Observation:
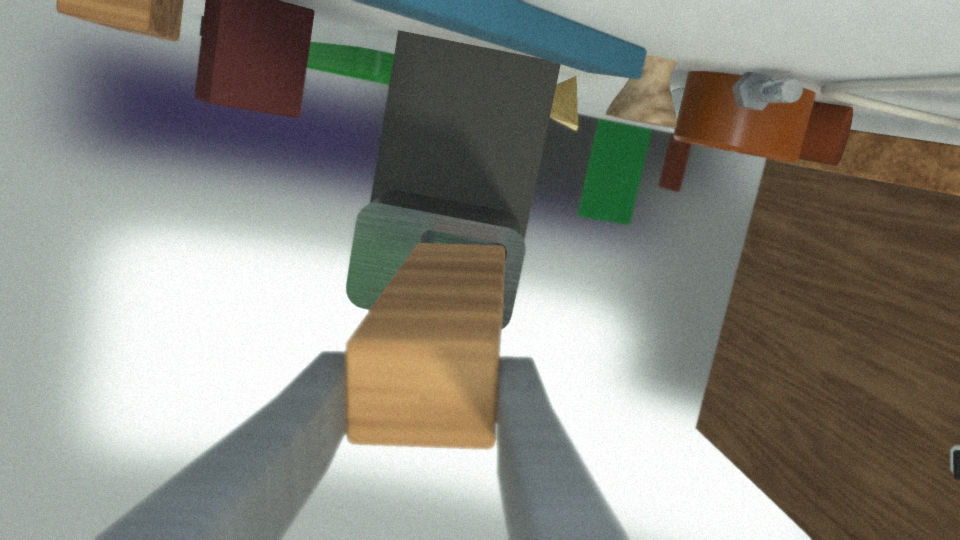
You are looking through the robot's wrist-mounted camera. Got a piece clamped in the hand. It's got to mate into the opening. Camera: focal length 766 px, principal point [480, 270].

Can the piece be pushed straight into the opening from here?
Not yet. Roll the piece 10° clockwise, as seen from its tail end. Shift the piece 2 mm left and 5 mm toward the bottom of the picture. Then slide it straight in.
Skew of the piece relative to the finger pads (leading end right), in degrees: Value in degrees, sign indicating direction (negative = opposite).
1
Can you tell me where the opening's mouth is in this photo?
[459, 269]
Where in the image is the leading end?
[459, 276]
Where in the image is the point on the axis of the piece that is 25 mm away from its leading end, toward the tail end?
[453, 296]
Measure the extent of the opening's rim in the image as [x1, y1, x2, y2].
[410, 228, 508, 310]
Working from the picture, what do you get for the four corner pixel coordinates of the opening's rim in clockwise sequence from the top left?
[422, 228], [508, 245], [495, 310], [410, 294]
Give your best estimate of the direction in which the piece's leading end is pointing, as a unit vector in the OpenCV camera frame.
[0.04, -0.20, 0.98]
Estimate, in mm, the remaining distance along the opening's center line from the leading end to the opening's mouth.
Unclear from nearly end-on: about 31 to 58 mm. A look from the side would help.
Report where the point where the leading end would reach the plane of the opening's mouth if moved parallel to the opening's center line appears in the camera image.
[463, 255]
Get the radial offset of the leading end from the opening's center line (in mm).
5
